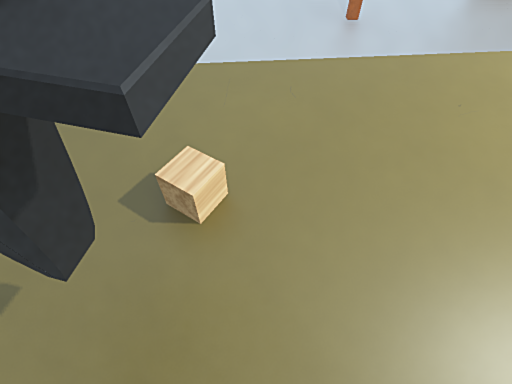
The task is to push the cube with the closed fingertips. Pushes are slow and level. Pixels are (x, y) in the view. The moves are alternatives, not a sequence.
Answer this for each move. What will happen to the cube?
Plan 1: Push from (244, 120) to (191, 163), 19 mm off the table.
It slides, and turns counterclockwise by about 25° (seen from above).
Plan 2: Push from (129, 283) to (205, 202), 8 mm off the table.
It slides, and turns counterclockwise by about 20° (seen from above).
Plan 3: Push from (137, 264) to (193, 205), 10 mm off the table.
It slides, and turns counterclockwise by about 20° (seen from above).
